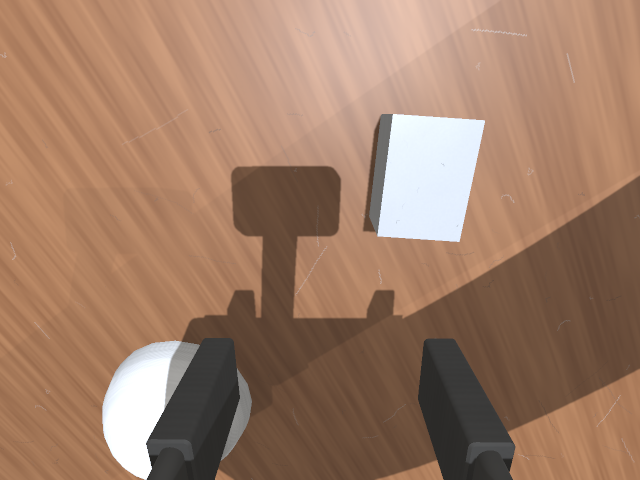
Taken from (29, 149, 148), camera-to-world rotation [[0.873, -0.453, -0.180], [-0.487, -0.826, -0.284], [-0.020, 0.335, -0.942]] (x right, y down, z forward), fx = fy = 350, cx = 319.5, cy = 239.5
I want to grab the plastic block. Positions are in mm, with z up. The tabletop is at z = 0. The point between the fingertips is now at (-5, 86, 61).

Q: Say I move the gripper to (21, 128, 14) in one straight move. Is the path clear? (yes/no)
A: no
